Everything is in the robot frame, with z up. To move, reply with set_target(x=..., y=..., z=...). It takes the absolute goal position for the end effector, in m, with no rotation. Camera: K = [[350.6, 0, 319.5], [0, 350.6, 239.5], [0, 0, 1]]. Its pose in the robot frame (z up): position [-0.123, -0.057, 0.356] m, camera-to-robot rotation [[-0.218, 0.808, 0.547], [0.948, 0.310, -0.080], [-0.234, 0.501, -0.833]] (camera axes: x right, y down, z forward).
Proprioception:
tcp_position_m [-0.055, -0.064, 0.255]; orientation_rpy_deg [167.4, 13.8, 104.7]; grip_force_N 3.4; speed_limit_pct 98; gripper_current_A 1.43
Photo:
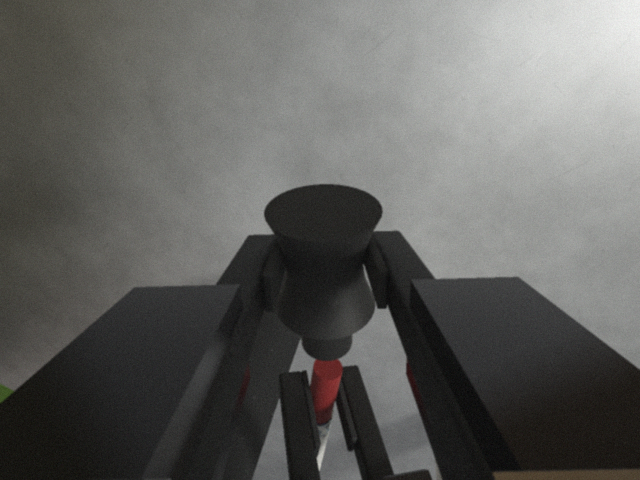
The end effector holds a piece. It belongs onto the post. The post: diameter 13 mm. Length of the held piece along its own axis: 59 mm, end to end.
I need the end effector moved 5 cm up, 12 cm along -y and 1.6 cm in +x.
set_target(x=-0.039, y=-0.184, z=0.305)
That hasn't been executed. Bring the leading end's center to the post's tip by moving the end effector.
set_target(x=-0.034, y=-0.059, z=0.250)
